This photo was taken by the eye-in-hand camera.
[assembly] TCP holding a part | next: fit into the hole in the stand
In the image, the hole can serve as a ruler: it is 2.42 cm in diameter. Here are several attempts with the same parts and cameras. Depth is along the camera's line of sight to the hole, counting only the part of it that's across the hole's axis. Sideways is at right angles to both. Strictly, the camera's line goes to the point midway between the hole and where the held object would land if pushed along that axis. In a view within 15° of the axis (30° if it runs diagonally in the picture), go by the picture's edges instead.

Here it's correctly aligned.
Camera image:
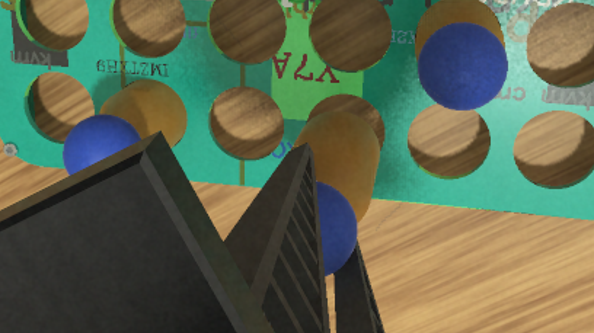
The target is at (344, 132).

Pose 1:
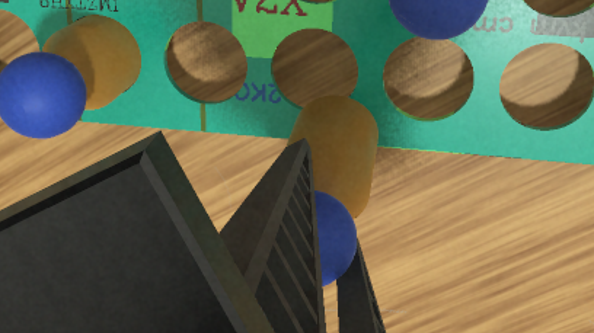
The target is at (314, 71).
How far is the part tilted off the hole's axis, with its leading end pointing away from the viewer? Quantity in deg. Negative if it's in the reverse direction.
-5
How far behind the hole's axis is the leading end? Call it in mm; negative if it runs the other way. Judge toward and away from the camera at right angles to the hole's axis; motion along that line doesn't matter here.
13.9
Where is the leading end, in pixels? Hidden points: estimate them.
(336, 132)

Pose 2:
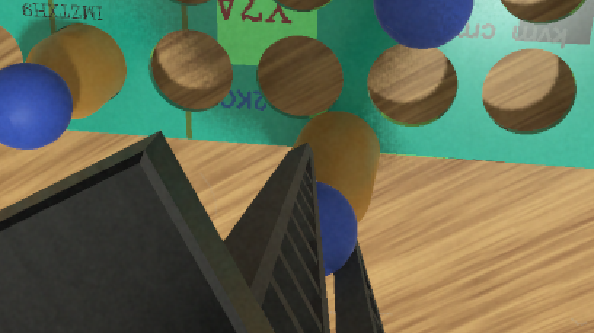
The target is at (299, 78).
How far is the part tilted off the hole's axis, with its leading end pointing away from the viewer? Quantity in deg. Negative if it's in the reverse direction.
3
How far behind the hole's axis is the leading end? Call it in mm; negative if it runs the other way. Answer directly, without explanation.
16.3
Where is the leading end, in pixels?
(338, 150)

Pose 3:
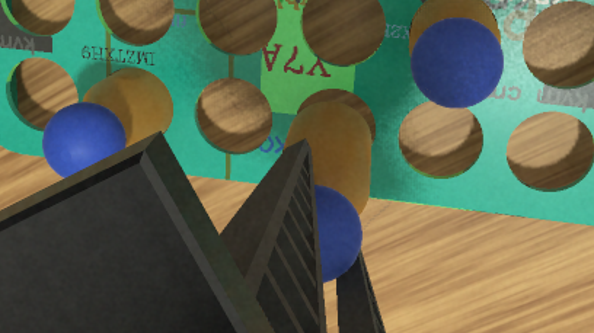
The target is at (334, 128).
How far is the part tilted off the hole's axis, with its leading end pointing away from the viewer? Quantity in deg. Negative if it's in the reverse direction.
-3
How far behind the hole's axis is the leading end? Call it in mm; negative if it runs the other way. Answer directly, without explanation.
0.0
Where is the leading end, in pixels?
(329, 139)
